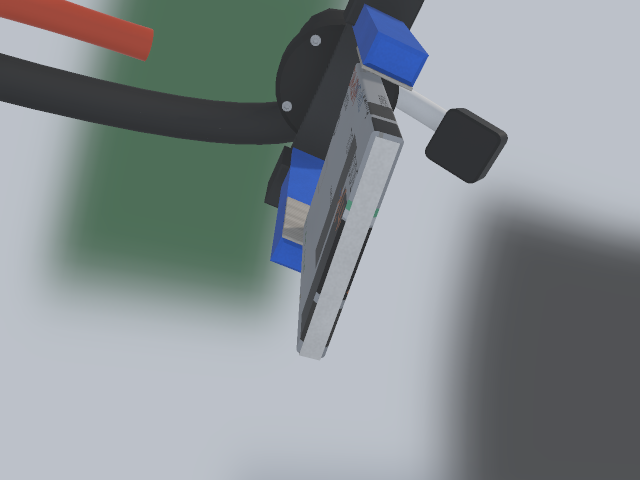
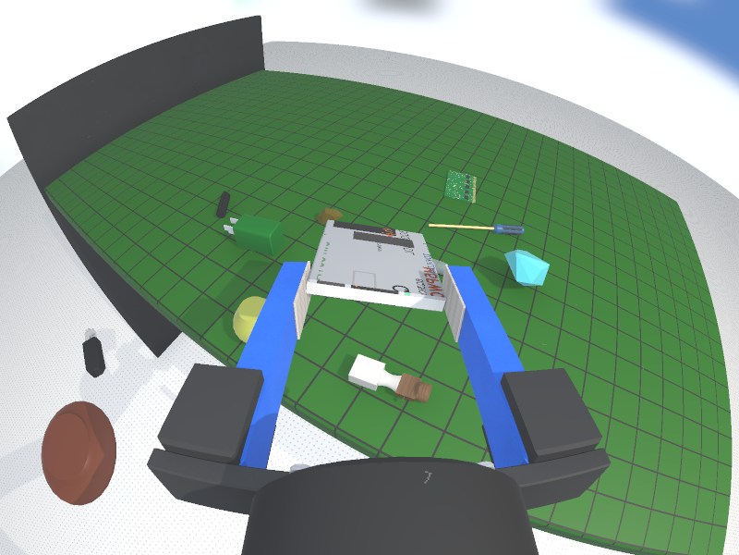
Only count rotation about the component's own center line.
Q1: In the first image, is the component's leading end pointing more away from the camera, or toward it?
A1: toward
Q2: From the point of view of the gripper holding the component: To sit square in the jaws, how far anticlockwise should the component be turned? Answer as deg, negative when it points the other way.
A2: 7.4
